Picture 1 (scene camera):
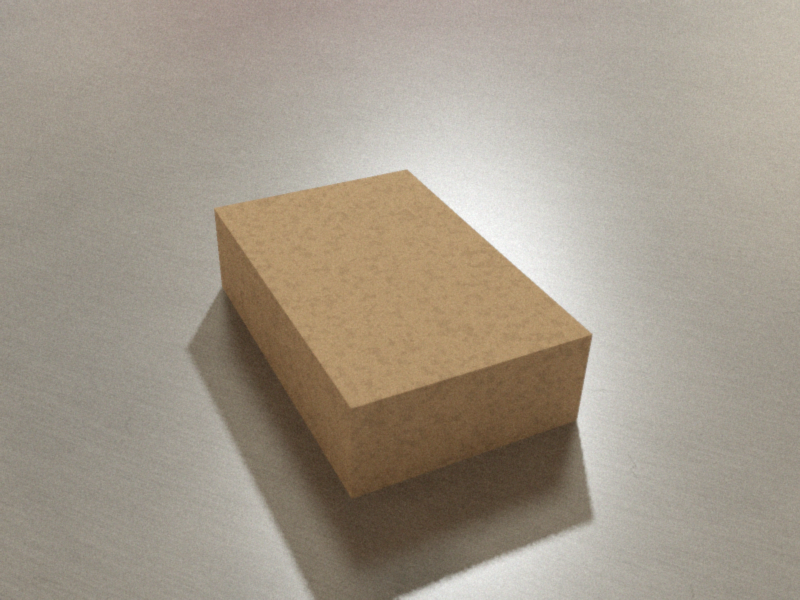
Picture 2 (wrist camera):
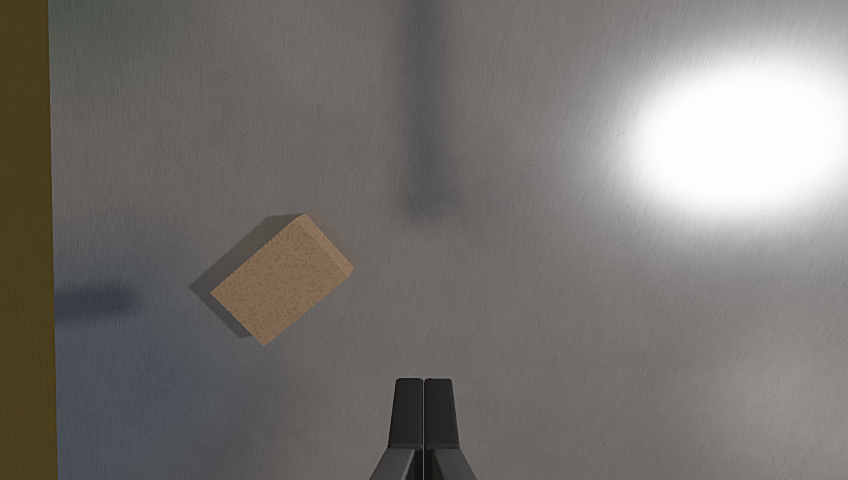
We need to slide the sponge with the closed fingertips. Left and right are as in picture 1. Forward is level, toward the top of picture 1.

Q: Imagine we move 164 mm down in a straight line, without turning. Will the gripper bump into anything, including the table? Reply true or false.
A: false
